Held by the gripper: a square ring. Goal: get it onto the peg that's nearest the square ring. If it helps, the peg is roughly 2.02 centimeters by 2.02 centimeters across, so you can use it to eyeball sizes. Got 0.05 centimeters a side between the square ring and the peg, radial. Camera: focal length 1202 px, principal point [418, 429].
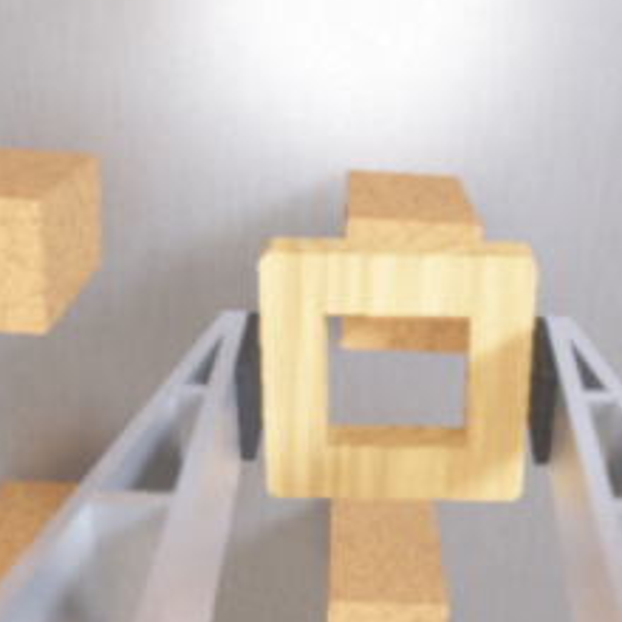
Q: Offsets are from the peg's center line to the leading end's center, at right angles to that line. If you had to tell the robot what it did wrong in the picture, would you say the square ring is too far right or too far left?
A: I'd say it's too far left.
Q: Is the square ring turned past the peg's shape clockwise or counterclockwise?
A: counterclockwise
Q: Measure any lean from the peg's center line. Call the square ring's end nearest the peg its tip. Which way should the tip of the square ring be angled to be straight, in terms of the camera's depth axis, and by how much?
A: Away from the camera, 4°
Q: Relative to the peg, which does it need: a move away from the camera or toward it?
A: toward
